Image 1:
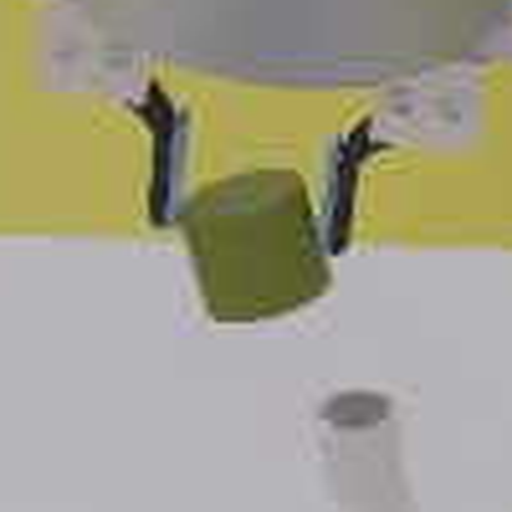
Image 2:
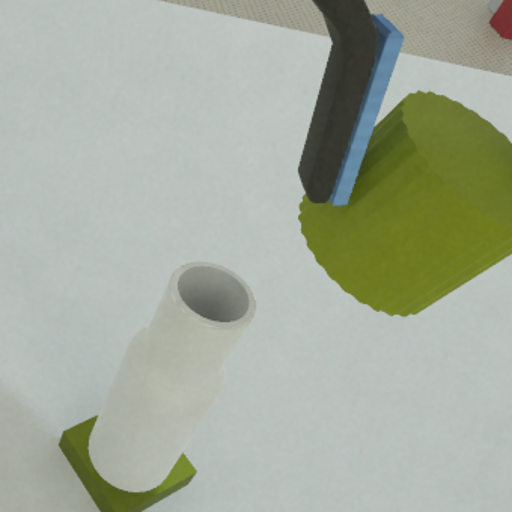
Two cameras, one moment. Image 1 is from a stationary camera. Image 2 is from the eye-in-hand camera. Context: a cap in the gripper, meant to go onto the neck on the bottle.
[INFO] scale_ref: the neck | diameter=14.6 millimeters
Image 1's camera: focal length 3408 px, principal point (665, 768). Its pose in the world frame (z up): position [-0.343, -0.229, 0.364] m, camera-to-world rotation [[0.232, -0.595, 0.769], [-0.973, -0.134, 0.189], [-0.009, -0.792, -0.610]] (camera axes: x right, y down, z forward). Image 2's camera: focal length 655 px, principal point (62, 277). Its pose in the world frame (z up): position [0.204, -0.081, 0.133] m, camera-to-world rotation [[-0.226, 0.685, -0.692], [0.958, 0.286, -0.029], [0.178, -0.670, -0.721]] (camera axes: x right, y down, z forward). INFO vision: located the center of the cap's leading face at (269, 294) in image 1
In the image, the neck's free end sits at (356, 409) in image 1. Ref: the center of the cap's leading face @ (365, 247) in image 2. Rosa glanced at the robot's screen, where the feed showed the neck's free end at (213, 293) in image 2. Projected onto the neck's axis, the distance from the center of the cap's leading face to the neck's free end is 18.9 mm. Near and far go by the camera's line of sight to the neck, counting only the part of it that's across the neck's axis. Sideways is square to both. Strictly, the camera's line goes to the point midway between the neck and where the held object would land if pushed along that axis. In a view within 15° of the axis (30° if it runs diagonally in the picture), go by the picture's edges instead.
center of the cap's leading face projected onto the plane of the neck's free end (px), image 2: (303, 332)
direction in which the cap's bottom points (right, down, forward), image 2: [-0.38, 0.54, 0.76]
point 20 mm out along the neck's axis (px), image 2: (263, 199)
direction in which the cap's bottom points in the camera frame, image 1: [0.21, 0.84, 0.50]
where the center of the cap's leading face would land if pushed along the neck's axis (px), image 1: (278, 391)
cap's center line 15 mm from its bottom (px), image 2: (456, 175)
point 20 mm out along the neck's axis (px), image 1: (349, 306)
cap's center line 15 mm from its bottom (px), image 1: (245, 212)

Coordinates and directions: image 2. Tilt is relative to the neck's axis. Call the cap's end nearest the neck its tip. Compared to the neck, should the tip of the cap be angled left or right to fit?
Right.

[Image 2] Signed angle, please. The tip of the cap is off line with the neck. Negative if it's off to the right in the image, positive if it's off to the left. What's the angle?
14°

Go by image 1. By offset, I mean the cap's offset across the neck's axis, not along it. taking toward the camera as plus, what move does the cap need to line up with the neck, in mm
+8 mm

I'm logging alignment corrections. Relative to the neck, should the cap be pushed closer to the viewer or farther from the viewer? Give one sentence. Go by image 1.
It should be pushed closer to the viewer.
